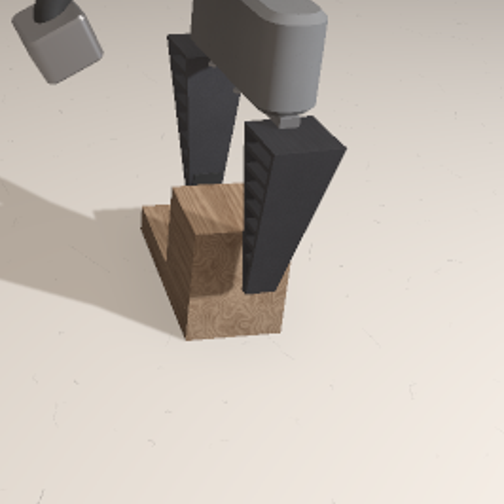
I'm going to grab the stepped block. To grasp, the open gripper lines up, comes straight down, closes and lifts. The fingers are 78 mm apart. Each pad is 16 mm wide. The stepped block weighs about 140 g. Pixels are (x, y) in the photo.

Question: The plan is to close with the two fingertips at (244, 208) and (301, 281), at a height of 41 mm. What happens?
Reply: It's held firmly, and lifts cleanly.
